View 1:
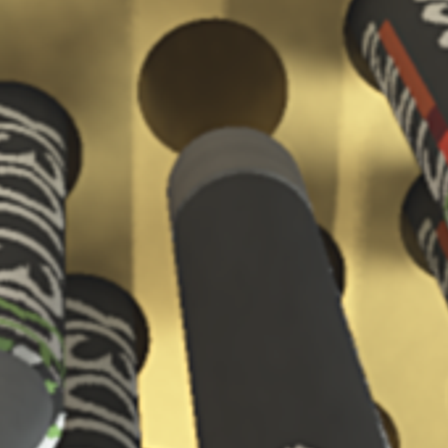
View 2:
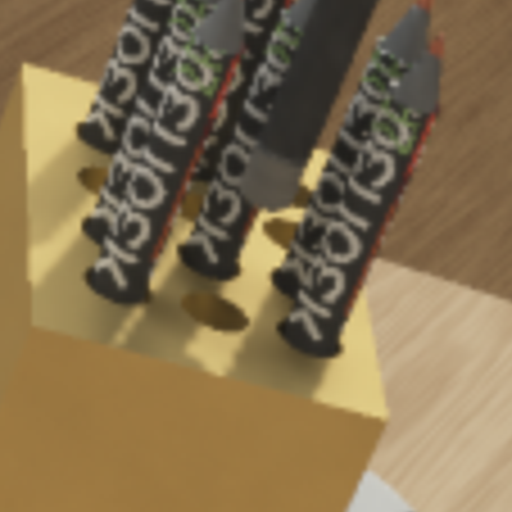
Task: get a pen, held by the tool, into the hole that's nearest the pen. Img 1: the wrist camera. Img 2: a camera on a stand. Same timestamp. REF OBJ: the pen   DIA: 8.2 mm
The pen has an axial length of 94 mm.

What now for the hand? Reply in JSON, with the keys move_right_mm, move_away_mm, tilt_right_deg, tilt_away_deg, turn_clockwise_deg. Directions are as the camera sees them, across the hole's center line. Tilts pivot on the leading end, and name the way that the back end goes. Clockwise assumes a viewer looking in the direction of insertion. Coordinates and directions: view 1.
{"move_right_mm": 0.1, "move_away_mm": -0.4, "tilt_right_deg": 0, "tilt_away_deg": 0, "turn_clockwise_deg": 0}
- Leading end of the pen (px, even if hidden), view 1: [234, 186]
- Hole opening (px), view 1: [213, 91]
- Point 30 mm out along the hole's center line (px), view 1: [247, 240]
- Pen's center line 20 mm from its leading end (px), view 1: [261, 312]
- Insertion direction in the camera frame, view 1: [-0.22, -0.38, 0.90]
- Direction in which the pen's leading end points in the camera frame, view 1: [-0.22, -0.38, 0.90]
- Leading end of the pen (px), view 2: [262, 200]
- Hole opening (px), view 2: [215, 312]
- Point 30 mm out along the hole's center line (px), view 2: [287, 140]
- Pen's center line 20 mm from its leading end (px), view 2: [311, 83]
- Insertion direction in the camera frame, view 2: [-0.40, 0.83, 0.38]
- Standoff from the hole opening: 19.5 mm
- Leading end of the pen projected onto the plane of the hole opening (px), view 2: [215, 310]
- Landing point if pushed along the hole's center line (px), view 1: [213, 96]
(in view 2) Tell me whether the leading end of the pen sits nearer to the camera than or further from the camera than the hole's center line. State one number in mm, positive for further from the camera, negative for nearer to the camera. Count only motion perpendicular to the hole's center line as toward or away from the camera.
0.4
